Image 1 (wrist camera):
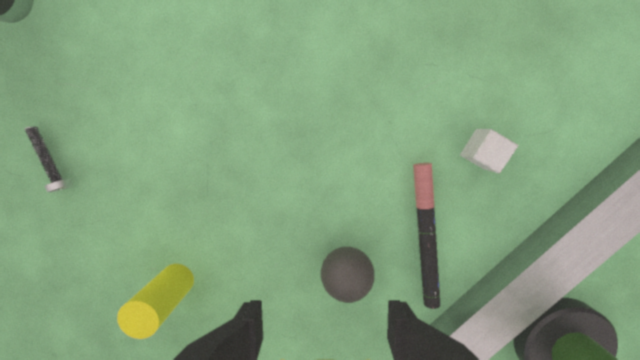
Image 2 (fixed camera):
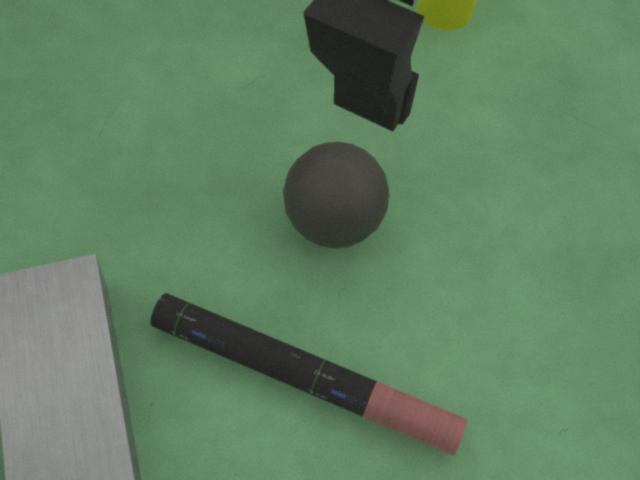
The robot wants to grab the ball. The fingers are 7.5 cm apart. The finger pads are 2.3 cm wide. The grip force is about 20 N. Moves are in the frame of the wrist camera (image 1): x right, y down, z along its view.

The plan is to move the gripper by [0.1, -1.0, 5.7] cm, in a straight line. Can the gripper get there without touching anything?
Yes.
